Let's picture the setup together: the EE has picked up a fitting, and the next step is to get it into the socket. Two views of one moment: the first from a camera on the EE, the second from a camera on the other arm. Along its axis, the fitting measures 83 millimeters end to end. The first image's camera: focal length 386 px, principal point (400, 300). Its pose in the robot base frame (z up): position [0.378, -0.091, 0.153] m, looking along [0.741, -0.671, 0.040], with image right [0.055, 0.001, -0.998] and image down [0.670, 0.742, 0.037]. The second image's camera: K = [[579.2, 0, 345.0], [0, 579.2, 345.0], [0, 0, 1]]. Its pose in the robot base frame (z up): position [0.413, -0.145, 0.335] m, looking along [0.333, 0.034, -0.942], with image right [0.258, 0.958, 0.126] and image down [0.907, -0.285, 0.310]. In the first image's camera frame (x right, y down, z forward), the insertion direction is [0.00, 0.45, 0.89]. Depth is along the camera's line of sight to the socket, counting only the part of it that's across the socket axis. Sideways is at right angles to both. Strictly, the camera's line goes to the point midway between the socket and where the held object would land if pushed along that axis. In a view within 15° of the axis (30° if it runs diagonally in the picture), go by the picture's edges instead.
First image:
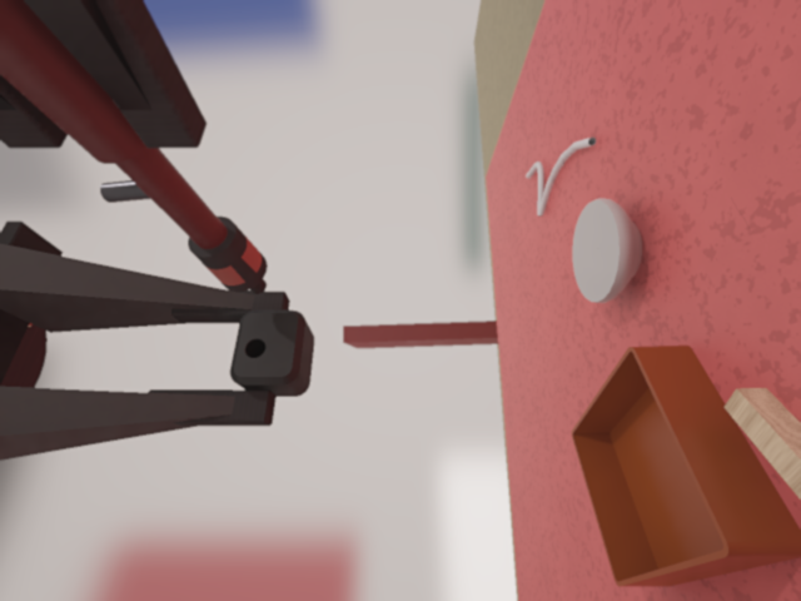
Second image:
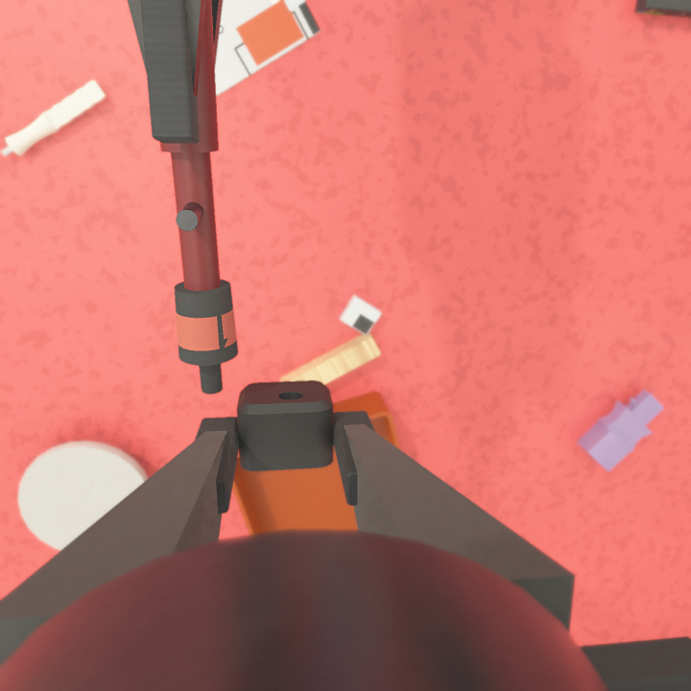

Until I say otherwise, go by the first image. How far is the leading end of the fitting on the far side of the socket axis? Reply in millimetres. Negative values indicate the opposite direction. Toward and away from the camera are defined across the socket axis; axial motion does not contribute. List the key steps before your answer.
The first image: tip at (259, 287), socket at (255, 348)
The second image: tip at (212, 389), socket at (290, 395)
Let g be the gap along the axis, d the offset away from the first image's camera, and s the offset to the right in the first image
s ≈ 11.8 mm
In the first image it looks 13.3 mm out along the axis: 0.47 g + 0.88 d - 0.09 s = 13.3
In the second image it looks 2.1 mm out along the axis: 0.94 g - 0.23 d + 0.25 s = 2.1
Solving: g = 2.7 mm, d = 14.9 mm
=> 14.9

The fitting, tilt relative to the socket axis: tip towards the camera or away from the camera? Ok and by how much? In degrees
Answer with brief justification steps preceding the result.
If it were straight, the fitting would be seen about 35° from end-on
It's seen about 40° from end-on
Its tail end leans 40 - 35 = 5° away from the camera, so its tip points towards the camera
=> Towards, 5°

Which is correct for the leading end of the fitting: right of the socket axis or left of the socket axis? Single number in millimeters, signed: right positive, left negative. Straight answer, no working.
11.8

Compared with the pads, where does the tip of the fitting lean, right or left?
Right

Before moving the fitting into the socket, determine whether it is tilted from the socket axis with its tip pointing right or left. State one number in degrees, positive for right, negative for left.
5
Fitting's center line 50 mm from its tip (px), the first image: (144, 163)
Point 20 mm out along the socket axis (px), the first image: (228, 320)
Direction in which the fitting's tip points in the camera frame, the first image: [0.13, 0.45, 0.88]
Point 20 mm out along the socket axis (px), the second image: (288, 317)
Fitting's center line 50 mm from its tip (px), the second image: (192, 177)
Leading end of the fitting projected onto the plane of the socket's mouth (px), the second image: (212, 400)
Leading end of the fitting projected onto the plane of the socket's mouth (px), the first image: (262, 291)
